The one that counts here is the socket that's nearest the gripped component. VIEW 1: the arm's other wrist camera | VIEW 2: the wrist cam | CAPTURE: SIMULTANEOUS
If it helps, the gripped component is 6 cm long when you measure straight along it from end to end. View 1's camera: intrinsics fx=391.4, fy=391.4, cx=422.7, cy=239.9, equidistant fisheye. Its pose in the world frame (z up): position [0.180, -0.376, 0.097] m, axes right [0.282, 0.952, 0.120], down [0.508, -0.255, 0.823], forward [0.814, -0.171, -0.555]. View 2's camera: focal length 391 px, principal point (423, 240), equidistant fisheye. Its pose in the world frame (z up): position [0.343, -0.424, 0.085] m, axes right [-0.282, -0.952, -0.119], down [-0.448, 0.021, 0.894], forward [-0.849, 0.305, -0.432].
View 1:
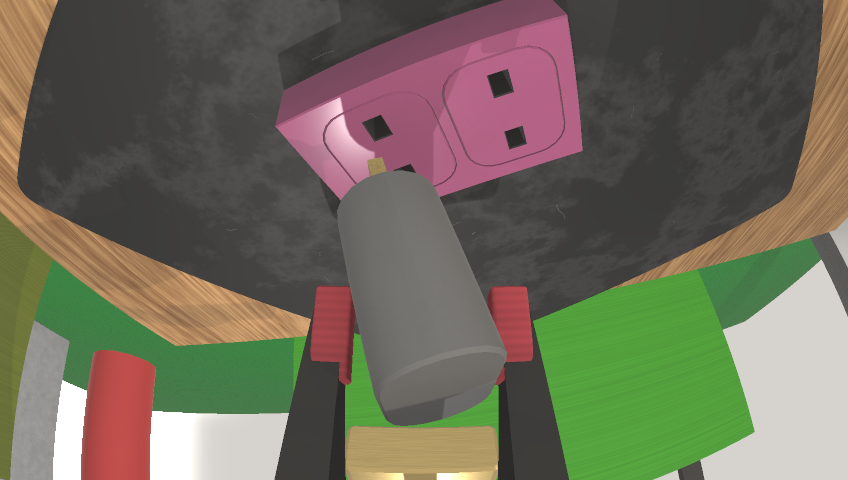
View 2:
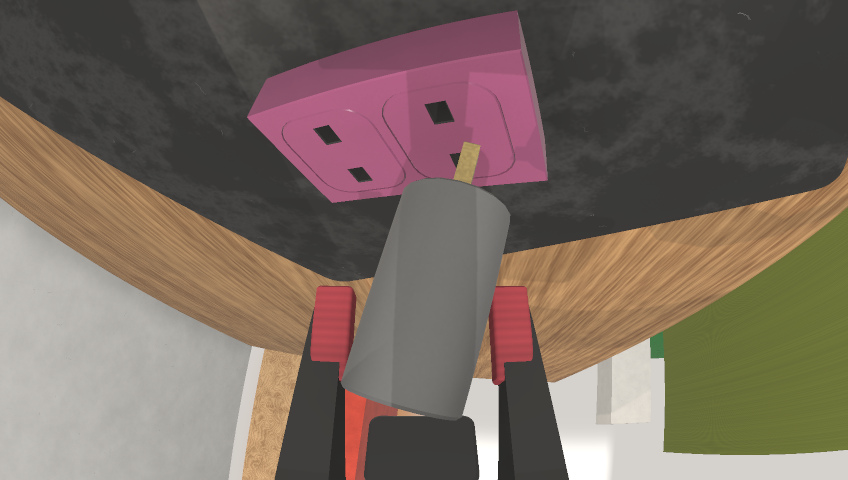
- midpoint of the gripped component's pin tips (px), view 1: (379, 195)
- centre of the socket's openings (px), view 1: (393, 153)
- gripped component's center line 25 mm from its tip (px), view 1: (399, 263)
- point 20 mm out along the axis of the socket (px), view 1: (398, 202)
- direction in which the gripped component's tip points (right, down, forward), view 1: [-0.27, -0.74, 0.61]
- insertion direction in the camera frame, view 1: [-0.12, -0.82, 0.55]
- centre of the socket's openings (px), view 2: (451, 138)
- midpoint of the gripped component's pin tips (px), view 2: (467, 172)
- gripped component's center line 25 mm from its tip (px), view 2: (444, 258)
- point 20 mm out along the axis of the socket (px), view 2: (446, 195)
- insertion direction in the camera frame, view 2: [0.12, -0.89, 0.43]
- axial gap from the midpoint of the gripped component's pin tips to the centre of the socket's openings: 14.0 mm
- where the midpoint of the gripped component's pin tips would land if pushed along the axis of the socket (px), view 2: (470, 133)
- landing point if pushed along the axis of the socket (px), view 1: (377, 162)

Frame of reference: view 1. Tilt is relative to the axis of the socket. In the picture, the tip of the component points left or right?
left

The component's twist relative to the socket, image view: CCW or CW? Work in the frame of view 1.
CW

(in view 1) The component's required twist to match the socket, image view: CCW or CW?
CCW

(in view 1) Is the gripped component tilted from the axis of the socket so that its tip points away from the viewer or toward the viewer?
away

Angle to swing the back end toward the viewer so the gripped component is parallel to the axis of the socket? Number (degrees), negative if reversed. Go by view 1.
-6

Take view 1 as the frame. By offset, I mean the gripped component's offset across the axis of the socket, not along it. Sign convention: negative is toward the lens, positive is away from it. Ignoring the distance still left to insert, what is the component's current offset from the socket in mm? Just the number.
3.2

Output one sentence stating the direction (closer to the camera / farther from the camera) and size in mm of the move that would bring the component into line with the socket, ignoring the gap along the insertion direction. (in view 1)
Move it 3.2 mm closer to the camera.

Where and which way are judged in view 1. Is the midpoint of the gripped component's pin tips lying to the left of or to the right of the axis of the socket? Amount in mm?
5.1 mm left

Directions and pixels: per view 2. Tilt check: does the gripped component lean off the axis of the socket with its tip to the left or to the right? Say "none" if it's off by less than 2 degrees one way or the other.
right

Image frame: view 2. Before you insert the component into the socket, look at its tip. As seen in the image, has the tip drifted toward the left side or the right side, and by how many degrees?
The right side, 9 degrees

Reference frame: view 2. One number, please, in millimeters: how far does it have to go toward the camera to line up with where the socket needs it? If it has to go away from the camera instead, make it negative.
-3.0 mm
